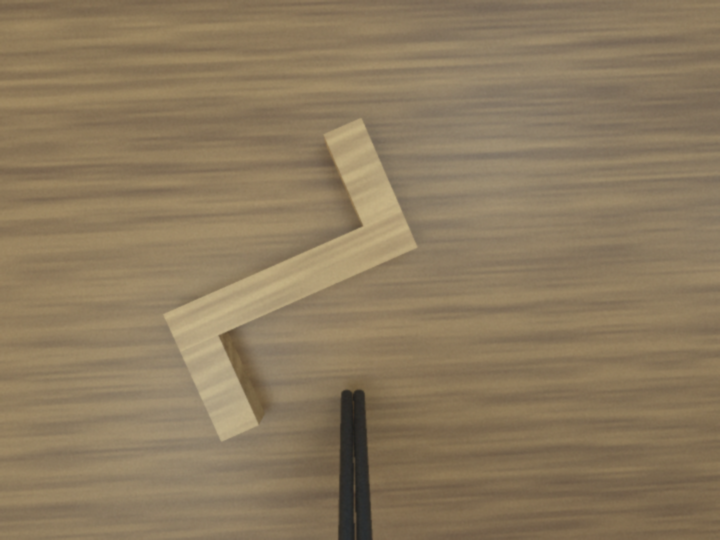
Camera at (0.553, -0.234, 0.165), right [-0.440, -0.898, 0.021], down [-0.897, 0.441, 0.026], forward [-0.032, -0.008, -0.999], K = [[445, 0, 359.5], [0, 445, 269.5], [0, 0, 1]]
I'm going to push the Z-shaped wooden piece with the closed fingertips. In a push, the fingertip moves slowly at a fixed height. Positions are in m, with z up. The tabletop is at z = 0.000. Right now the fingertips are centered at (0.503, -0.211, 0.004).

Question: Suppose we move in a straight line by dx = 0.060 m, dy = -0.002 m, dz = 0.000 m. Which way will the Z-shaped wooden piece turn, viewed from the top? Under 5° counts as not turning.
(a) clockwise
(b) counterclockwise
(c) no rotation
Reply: c
